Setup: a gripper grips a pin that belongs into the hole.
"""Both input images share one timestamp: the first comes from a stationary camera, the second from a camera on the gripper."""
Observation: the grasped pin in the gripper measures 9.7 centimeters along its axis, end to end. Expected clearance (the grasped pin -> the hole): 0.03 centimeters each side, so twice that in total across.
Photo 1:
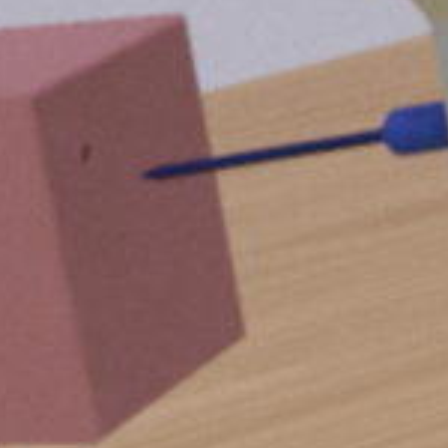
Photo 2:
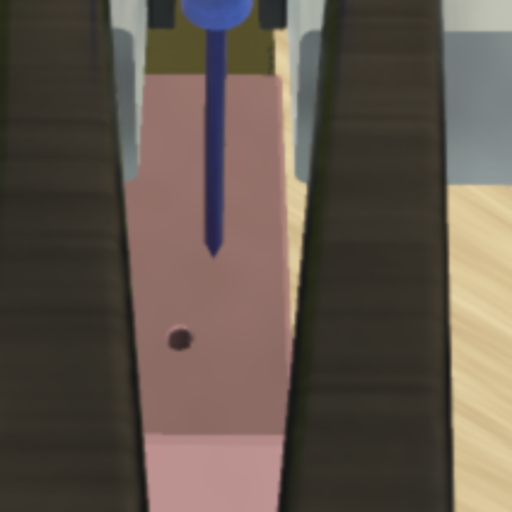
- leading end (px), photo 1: (140, 176)
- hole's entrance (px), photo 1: (87, 154)
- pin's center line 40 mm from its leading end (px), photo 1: (414, 130)
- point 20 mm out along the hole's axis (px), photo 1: (222, 146)
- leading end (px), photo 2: (213, 257)
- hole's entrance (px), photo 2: (180, 338)
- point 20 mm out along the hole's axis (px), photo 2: (178, 203)
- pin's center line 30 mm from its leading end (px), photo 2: (215, 60)
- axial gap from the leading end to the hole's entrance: 9 mm
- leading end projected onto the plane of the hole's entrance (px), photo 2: (213, 316)
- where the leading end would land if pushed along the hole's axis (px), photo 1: (79, 180)

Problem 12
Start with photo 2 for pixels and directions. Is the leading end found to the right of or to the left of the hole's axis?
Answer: right

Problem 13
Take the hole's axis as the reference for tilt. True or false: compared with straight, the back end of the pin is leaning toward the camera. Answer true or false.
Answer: true

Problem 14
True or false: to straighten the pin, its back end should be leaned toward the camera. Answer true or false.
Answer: false

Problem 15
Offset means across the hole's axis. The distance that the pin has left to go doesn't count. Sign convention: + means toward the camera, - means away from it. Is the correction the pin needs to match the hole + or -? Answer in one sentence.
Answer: The correction is +.

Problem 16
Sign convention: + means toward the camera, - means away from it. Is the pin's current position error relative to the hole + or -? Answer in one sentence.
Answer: The error is -.

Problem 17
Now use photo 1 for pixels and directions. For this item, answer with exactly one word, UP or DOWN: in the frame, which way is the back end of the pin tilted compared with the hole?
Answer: UP

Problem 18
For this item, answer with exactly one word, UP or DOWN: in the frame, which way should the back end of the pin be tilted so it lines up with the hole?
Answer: DOWN
